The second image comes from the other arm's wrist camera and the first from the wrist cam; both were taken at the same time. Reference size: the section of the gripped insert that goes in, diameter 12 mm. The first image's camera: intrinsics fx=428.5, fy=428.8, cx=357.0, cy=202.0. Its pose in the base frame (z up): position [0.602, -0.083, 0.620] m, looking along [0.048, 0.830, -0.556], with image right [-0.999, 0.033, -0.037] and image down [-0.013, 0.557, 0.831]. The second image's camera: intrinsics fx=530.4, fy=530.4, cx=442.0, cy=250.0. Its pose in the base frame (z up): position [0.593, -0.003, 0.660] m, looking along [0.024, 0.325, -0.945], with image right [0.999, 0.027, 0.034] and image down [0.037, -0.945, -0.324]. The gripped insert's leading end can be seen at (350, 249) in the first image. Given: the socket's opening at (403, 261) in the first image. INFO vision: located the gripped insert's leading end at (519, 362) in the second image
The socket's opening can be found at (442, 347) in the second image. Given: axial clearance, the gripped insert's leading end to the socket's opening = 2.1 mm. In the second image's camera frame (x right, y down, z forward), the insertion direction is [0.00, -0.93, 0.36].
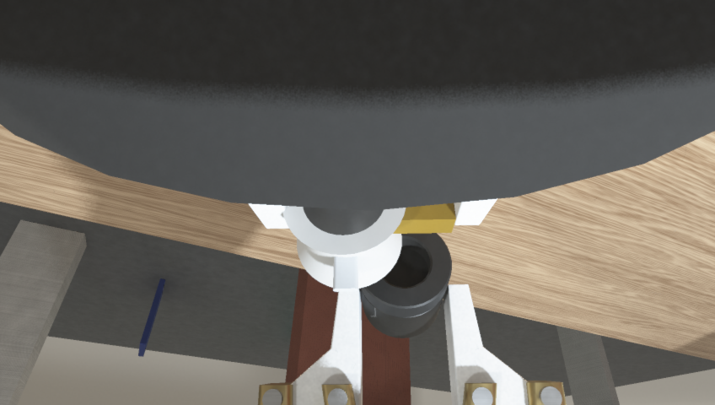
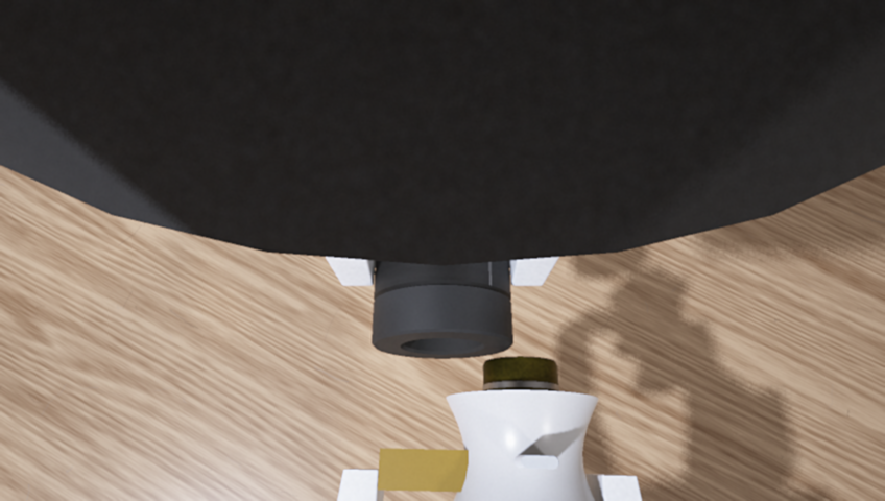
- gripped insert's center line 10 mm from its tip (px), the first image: (348, 230)
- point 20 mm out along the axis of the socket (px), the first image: (407, 220)
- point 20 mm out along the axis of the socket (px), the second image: (442, 483)
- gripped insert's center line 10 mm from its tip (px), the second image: (521, 427)
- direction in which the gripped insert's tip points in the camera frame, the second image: [0.02, -0.93, 0.36]
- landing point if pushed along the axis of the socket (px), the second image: (519, 349)
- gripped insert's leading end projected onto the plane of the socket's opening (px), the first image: (351, 253)
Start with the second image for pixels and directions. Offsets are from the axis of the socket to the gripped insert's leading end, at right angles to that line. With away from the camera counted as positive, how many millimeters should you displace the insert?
-3 mm
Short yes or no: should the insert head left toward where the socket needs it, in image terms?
Yes
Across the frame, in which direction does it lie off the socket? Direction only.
right
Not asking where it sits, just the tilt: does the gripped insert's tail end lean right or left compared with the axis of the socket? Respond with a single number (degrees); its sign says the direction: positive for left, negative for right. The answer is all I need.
1
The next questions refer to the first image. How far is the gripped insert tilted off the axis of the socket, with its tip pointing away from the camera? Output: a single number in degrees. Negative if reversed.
0
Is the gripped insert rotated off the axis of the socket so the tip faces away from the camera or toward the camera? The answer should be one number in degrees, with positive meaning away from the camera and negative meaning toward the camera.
0
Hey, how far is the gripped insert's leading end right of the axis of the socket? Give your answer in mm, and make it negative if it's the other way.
-13
